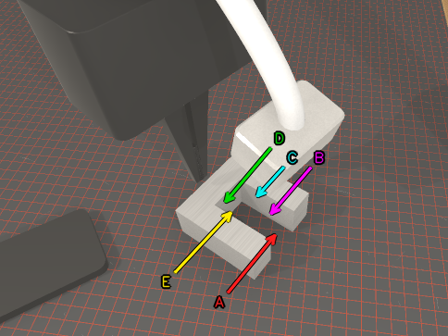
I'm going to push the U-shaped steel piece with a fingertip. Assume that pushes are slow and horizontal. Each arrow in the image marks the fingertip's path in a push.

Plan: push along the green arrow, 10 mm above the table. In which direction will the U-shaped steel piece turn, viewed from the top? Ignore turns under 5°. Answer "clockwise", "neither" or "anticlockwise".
anticlockwise
